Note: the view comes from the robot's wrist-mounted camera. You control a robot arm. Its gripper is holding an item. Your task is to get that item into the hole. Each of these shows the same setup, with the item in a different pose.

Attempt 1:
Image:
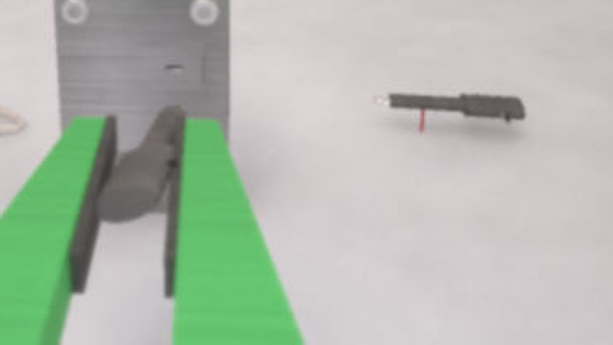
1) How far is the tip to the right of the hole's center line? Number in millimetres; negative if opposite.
1

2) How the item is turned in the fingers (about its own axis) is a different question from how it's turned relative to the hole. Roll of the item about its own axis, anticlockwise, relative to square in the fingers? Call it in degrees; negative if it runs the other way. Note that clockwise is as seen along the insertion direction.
21.1

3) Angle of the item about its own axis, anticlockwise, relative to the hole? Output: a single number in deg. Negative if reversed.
21.6

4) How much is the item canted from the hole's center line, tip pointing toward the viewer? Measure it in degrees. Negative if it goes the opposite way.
-6.2
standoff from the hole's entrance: 20 mm

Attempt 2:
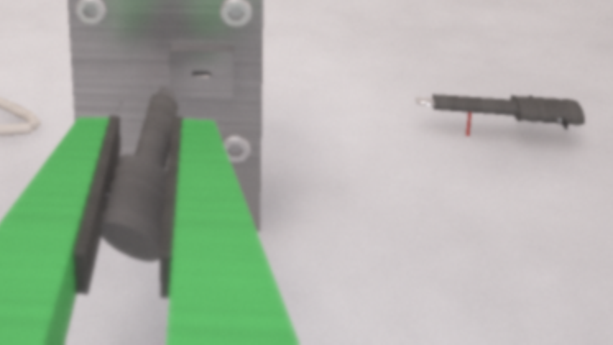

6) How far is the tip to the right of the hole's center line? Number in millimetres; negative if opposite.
-7

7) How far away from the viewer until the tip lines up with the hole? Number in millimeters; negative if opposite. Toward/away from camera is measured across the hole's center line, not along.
-3

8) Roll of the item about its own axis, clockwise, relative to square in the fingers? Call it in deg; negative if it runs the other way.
29.0

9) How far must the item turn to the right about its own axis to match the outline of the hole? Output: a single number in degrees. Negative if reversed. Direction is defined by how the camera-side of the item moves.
-29.3

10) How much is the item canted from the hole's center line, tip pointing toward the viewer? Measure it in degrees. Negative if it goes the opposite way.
5.0
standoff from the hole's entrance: 3 mm

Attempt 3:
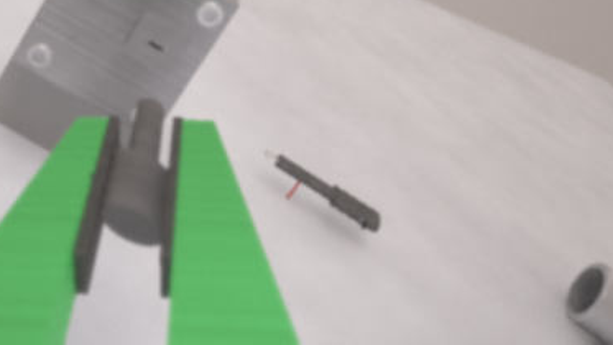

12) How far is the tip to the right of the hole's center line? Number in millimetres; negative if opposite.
1

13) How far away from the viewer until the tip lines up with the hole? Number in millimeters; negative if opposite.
0

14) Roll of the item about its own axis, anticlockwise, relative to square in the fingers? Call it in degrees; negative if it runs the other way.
-29.7

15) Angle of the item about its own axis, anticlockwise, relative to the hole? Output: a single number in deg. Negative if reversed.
1.9

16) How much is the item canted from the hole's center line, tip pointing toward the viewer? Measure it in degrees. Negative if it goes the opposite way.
0.0
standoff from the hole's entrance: 27 mm

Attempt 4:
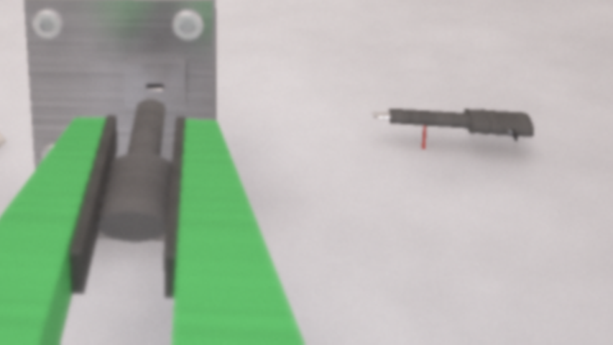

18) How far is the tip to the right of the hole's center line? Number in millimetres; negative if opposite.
0

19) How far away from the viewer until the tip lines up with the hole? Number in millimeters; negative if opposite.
0

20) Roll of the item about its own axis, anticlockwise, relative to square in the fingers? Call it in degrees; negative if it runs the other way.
0.0

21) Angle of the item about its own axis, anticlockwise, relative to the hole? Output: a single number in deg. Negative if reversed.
0.0

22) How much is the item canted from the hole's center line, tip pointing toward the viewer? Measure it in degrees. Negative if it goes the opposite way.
0.2
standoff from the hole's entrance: 5 mm

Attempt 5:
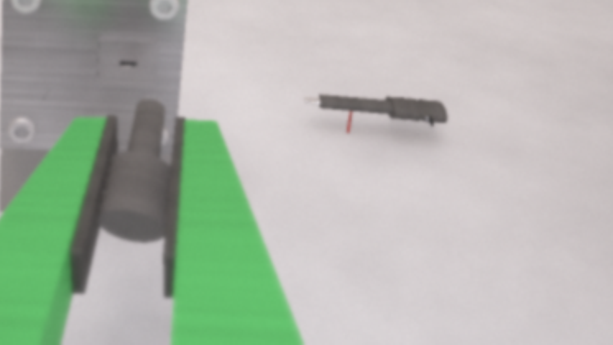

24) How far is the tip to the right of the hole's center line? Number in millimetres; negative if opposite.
5

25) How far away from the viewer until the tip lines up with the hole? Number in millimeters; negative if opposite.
-3

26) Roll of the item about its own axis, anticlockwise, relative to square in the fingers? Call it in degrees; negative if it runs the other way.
-11.7

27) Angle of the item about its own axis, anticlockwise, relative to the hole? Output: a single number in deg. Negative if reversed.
-6.4

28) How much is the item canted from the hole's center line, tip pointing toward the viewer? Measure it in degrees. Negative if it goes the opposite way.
-1.2
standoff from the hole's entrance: 11 mm

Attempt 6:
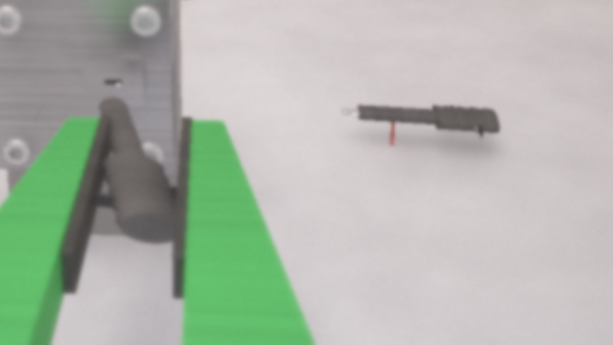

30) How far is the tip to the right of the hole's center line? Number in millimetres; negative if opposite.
0

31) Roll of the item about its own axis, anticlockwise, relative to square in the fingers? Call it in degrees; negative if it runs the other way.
-18.0

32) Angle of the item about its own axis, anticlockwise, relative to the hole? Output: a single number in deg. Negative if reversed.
-17.7
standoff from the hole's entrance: 7 mm

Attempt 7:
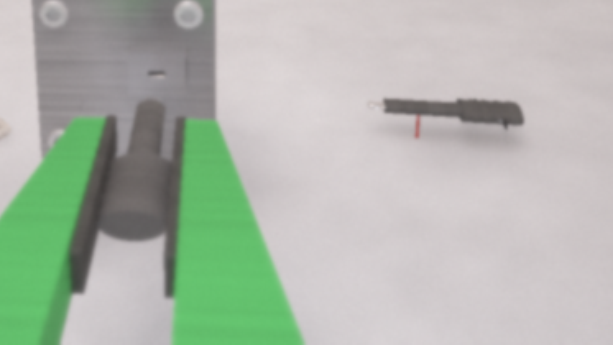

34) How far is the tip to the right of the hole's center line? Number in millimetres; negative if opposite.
0

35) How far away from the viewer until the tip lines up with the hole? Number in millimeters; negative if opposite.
0

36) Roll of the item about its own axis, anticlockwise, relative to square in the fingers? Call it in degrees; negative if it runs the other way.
0.0

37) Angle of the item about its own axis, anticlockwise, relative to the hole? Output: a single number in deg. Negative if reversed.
0.0

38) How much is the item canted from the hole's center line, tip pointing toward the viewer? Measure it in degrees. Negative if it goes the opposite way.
0.0
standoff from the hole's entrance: 13 mm
